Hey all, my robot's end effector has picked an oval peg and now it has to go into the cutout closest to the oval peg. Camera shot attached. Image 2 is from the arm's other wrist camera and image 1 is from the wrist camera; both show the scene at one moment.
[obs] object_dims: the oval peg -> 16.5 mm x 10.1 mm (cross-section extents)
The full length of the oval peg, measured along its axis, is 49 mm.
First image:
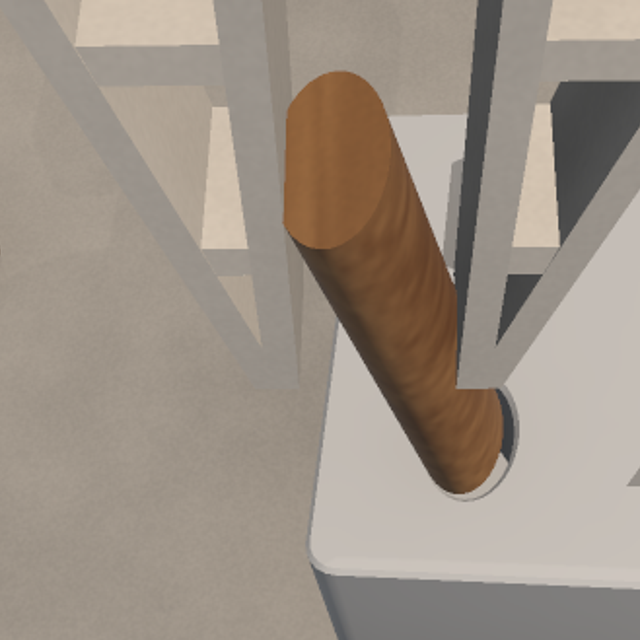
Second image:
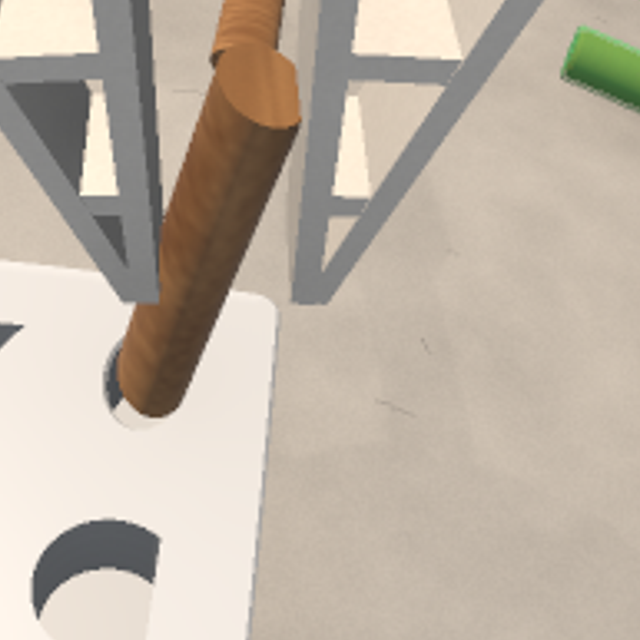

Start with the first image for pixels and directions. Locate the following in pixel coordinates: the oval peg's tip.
(460, 429)

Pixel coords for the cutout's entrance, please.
(470, 434)

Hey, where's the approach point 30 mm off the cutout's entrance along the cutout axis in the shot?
(460, 266)

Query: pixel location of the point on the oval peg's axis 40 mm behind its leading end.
(362, 226)

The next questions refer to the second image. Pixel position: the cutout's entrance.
(144, 376)

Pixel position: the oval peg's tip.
(152, 371)

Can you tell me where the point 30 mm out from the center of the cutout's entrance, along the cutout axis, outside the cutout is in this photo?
(157, 227)

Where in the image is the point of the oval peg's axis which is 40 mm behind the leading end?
(238, 146)

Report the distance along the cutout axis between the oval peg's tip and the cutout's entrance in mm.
1.3 mm

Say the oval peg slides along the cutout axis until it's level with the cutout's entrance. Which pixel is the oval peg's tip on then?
(152, 377)

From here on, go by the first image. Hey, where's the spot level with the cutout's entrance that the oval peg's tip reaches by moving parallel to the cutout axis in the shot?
(461, 435)

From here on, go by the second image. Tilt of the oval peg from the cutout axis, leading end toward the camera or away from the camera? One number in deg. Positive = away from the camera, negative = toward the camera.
-5

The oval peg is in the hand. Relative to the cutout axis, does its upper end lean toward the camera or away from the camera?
Away

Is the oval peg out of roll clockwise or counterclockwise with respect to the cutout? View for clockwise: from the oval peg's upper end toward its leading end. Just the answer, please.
Counterclockwise

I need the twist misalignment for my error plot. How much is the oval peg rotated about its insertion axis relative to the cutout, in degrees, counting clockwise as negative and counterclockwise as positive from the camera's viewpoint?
6°

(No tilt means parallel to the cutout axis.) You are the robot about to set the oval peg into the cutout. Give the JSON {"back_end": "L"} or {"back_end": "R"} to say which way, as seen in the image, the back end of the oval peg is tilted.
{"back_end": "R"}

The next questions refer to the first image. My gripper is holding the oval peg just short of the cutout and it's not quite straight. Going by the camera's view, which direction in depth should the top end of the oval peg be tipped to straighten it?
Away from the camera
